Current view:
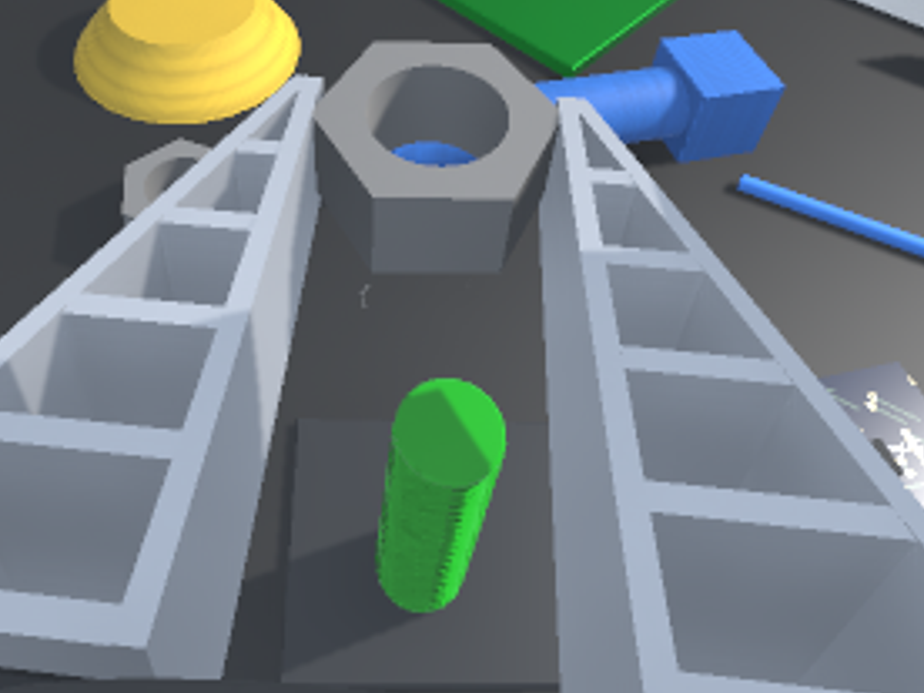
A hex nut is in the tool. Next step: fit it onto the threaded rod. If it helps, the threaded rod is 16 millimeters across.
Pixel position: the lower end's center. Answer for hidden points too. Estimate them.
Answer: [430, 189]

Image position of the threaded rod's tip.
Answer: [450, 428]

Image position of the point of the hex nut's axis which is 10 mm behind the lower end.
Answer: [435, 134]

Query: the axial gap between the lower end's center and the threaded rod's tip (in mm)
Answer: 31 mm

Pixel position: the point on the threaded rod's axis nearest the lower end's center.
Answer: [480, 297]

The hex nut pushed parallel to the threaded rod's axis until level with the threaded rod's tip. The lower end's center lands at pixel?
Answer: [411, 326]

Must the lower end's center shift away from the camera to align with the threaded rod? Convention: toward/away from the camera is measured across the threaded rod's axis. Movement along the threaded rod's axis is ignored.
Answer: No

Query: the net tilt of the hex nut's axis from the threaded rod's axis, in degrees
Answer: 2 deg
